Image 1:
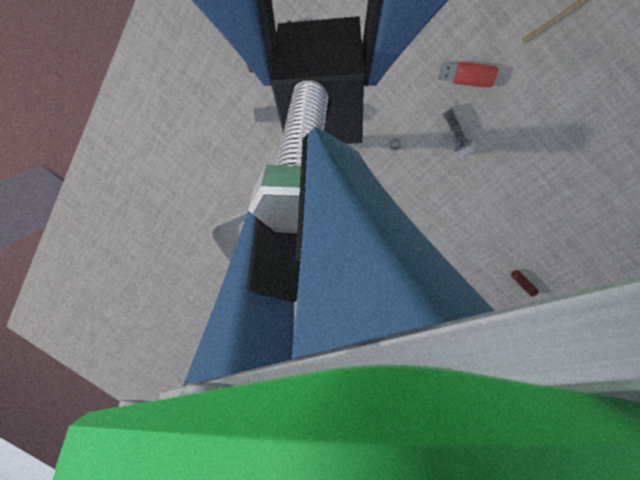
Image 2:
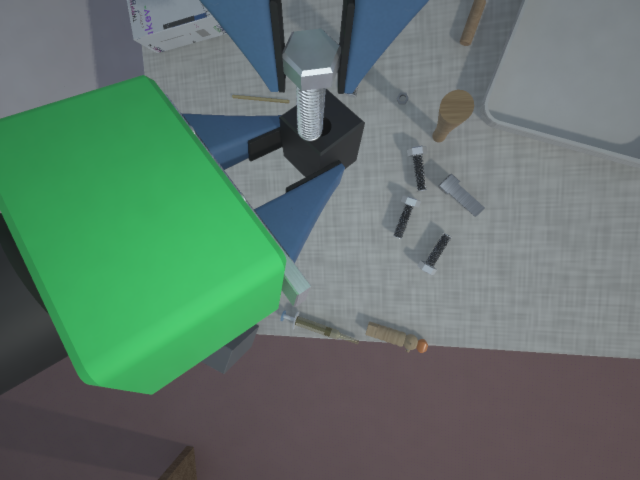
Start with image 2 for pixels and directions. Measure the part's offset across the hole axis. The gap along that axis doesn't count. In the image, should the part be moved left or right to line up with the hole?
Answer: Right
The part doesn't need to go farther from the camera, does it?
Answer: Yes, it does.
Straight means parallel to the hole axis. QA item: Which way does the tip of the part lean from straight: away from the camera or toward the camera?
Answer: The tip leans 6° away from the camera.
